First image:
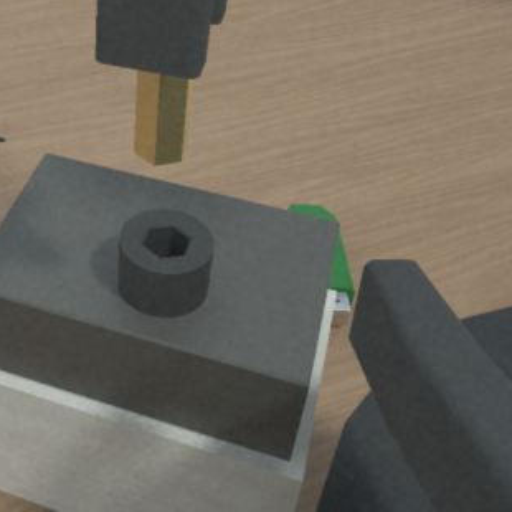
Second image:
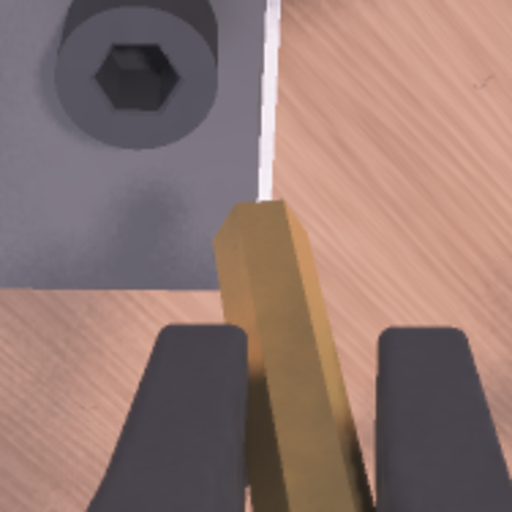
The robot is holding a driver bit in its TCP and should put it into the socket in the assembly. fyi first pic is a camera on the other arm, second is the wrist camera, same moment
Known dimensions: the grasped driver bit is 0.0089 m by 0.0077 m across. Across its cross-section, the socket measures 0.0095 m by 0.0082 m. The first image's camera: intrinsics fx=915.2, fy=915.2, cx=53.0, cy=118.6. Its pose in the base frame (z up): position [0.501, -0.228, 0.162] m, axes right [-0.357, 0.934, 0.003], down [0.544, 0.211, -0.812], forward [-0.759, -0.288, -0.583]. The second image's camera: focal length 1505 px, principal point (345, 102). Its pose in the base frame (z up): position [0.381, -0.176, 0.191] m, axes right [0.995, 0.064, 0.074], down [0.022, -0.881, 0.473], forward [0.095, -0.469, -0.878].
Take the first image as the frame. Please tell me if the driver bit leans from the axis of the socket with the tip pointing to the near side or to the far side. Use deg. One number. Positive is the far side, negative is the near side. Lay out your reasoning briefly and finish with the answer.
Tip at (160, 150)
10 mm back along its center line: (163, 102)
If it were straight, that would be at (165, 99)
The difference has a component of 3.0 px to the near side
At about 3.67 px/mm, that's 3.0 / 3.67 = 0.8 mm
Its rear end leans asin(0.8 / 10) = 5° that way, so its tip points to the far side
Final answer: 5
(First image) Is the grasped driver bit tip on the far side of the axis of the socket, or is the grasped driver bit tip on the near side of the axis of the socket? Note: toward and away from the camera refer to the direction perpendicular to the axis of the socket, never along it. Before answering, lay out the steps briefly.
The first image: tip at (160, 150), socket at (166, 240)
The second image: tip at (259, 232), socket at (136, 79)
Let g be the gap along the axis, d the offset away from the first image's camera, and s the offset to the right in the first image
s ≈ -2.6 mm
In the first image it looks 14.0 mm out along the axis: 0.73 g + 0.68 d + 0.01 s = 14.0
In the second image it looks 12.8 mm across the axis (right is positive): -0.96 d - 0.29 s = 12.8
Solving: g = 30.9 mm, d = -12.5 mm
Final answer: near side
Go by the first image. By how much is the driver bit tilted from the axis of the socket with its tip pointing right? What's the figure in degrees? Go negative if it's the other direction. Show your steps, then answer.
Tip at (160, 150)
10 mm back along its center line: (163, 102)
If it were straight, that would be at (165, 99)
The difference has a component of 1.0 px left
At about 6.57 px/mm, that's 1.0 / 6.57 = 0.2 mm
Its rear end leans asin(0.2 / 10) = 1° that way, so its tip points right
Final answer: 1
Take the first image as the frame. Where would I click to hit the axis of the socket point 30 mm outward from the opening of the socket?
(179, 111)
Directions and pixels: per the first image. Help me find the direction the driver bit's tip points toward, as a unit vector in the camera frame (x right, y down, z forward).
[0.02, 0.76, 0.65]
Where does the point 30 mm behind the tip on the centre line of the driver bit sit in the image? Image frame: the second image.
(301, 446)
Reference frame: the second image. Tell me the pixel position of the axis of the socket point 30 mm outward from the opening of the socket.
(121, 227)
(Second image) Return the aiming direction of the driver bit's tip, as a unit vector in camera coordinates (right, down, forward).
[-0.16, -0.47, 0.87]
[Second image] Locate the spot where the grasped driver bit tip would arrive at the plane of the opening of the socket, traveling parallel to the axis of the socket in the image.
(253, 82)
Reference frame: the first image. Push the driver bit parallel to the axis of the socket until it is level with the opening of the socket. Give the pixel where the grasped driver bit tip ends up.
(148, 286)
